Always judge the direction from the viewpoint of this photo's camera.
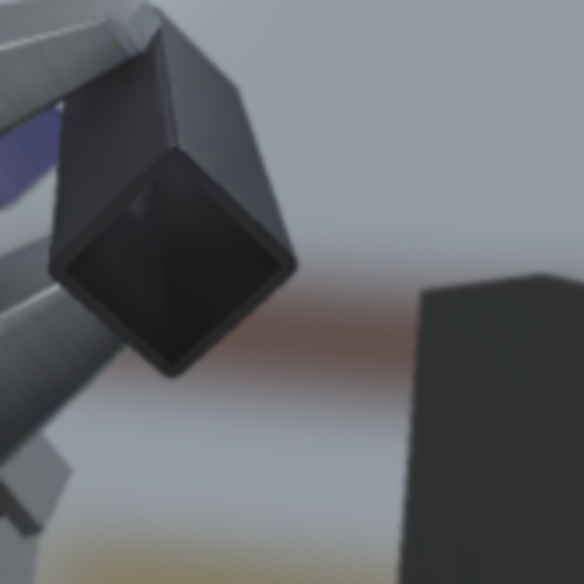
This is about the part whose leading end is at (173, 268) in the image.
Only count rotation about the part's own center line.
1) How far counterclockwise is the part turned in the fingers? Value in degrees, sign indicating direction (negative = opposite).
11
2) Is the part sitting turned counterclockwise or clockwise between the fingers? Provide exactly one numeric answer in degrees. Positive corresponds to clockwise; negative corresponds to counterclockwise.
-11
